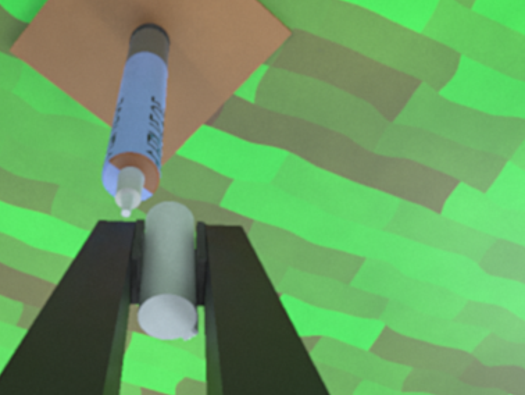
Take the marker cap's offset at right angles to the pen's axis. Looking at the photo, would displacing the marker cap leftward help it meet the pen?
Yes
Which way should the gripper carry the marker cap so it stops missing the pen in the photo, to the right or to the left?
It should carry it to the left.
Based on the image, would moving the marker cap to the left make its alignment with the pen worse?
No
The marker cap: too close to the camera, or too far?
Too close
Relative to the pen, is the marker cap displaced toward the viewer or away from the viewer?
Toward the viewer
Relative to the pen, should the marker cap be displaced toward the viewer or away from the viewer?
Away from the viewer
